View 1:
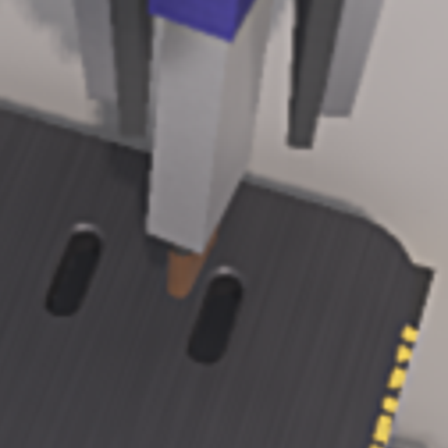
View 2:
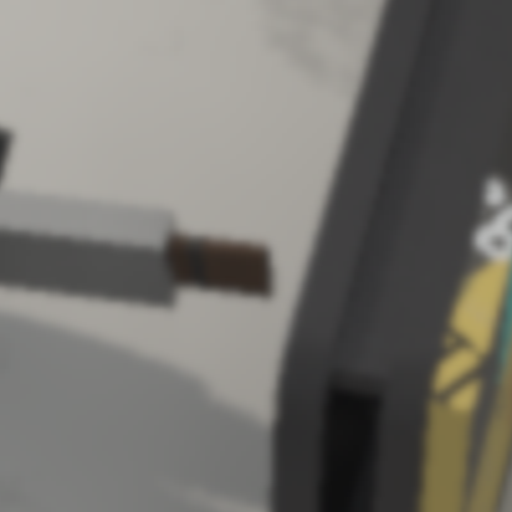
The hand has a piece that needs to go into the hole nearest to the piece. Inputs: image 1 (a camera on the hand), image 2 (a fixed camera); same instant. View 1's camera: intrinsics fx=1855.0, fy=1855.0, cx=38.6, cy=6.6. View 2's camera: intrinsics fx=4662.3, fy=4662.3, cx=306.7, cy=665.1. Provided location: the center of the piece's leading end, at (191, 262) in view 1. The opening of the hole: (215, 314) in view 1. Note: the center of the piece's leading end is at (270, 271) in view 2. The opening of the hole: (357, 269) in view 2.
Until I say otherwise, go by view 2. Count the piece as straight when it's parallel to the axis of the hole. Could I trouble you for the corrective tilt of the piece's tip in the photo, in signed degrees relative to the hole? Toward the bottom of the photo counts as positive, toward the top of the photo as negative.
+4°

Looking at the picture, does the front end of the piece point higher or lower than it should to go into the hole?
higher

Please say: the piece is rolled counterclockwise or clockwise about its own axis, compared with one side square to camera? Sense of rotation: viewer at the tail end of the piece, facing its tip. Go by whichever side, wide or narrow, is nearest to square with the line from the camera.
Counterclockwise

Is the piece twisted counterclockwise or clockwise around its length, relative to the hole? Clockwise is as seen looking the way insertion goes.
Clockwise

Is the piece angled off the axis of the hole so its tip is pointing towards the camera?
Yes

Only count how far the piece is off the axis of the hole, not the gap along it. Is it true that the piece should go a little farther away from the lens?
Yes

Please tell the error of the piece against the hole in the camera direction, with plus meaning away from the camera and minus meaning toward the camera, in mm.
-1.9 mm
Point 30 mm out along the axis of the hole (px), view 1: (227, 168)
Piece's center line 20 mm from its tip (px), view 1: (205, 143)
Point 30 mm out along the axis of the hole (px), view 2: (108, 221)
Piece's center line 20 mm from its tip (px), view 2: (104, 251)
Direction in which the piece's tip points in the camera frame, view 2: [0.97, 0.14, -0.19]
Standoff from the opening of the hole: 9.8 mm
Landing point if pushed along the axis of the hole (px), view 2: (352, 287)
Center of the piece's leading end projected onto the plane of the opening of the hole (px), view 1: (189, 306)
